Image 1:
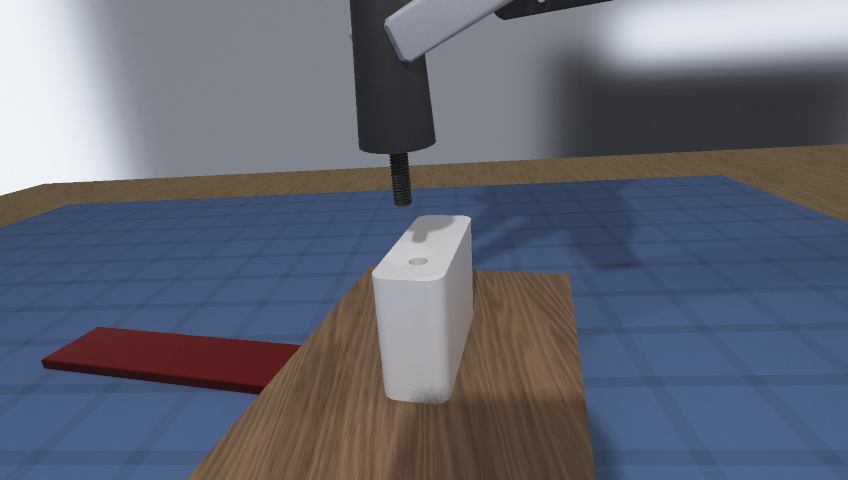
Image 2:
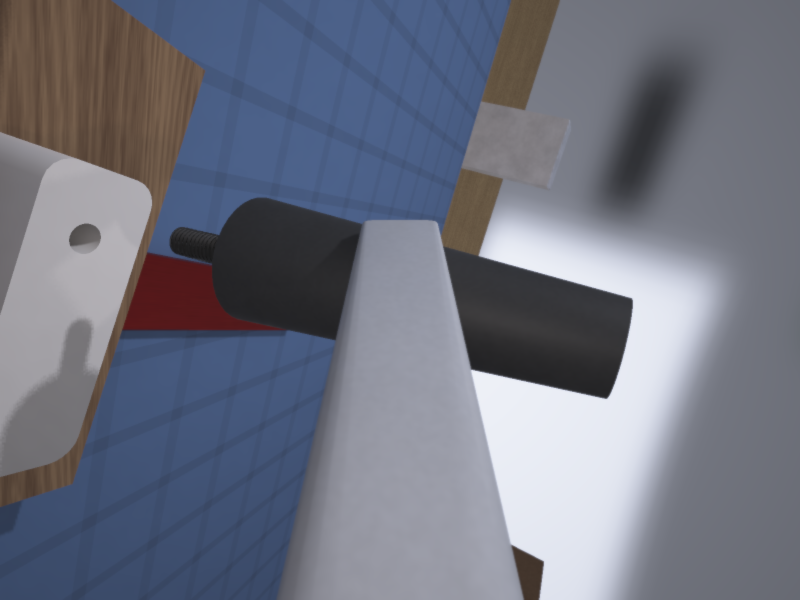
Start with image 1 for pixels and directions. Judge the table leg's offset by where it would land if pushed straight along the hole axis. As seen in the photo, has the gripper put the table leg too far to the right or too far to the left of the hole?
It has put it too far to the left.
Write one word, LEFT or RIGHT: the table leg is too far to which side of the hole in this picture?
LEFT
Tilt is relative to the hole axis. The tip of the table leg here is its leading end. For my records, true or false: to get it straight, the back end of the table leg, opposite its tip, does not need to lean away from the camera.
False
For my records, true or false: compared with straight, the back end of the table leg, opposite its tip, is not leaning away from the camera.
True
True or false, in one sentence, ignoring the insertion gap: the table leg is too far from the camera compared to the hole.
False, it is not too far from the camera.
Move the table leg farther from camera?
Yes
